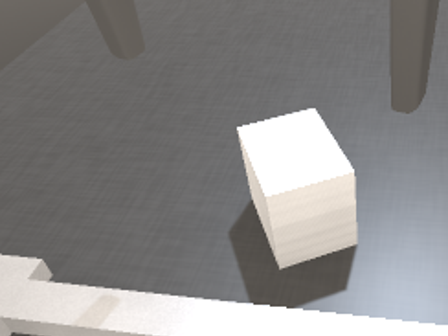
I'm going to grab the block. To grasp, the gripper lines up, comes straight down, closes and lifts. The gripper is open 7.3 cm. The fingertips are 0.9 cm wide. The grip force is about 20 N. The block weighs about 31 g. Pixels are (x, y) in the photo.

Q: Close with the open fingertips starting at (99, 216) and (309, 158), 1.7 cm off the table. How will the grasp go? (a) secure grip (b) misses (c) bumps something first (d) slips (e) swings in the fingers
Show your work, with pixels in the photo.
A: Way in: a finger hits the block at (321, 125).
Answer: c
